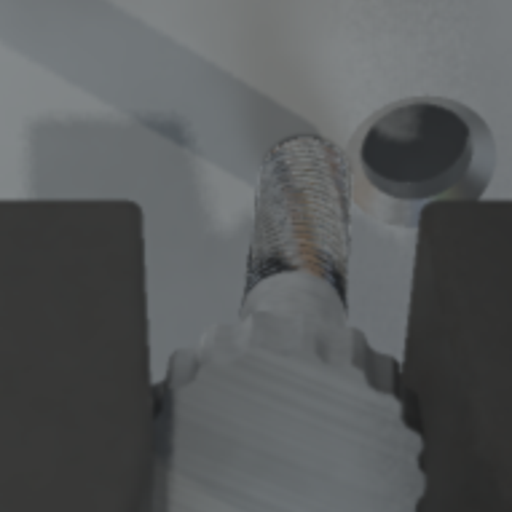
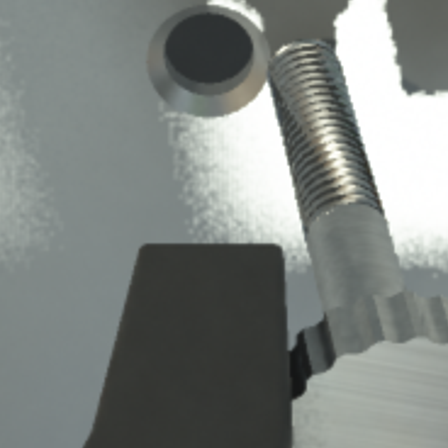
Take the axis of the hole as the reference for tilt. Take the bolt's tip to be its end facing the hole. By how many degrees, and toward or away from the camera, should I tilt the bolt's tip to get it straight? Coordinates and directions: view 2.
9 degrees, away from the camera.
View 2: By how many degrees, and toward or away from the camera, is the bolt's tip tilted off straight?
9 degrees, toward the camera.
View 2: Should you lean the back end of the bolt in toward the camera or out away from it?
toward
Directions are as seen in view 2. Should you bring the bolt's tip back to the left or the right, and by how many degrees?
The right, 7°
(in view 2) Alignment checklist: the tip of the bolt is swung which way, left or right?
left
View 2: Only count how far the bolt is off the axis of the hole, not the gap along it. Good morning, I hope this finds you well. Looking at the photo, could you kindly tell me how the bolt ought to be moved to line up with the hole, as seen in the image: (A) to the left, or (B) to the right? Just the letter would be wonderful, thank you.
A
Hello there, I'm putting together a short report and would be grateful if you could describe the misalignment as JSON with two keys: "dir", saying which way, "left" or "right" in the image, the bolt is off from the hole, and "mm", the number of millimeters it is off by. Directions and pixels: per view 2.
{"dir": "right", "mm": 7.3}
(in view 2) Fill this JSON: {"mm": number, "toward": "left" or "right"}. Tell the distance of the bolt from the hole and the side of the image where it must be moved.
{"mm": 7.3, "toward": "left"}
